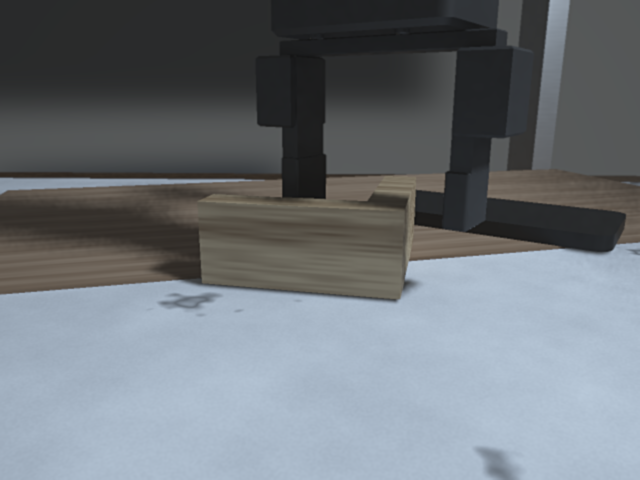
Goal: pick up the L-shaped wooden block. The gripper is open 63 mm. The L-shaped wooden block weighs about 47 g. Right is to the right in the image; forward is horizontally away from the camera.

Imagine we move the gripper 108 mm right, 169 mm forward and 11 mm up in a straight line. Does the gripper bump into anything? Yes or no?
No
